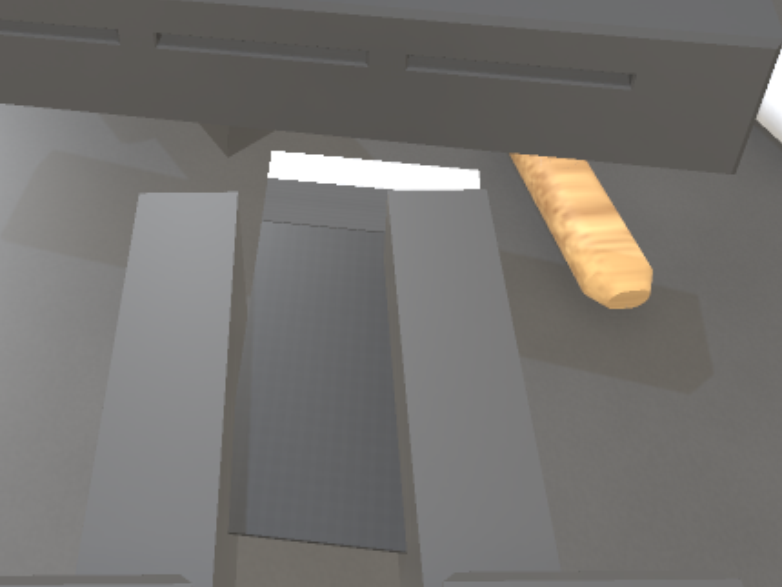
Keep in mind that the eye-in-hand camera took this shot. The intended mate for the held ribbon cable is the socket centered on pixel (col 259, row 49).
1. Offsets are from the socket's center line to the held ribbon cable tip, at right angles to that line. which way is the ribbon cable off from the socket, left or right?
right
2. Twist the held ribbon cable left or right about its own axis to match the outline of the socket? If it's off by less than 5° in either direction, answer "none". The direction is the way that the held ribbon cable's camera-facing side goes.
none
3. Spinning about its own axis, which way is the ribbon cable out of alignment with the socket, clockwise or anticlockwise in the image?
It's out clockwise.
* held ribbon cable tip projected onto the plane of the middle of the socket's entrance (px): (380, 115)
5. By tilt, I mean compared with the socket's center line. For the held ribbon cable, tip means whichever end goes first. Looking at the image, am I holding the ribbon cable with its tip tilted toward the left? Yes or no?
Yes
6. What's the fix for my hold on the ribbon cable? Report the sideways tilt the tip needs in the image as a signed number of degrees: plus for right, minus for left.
3°
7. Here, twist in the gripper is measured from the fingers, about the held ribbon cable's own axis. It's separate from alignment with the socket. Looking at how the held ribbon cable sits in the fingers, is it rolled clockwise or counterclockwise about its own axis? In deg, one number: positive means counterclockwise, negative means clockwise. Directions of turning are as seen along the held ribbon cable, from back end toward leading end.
-3
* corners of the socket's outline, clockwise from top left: (155, 34), (366, 52), (365, 64), (157, 46)
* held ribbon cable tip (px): (374, 162)
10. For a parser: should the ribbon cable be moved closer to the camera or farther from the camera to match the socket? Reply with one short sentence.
It should be moved closer to the camera.
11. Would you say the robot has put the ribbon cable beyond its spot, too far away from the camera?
Yes
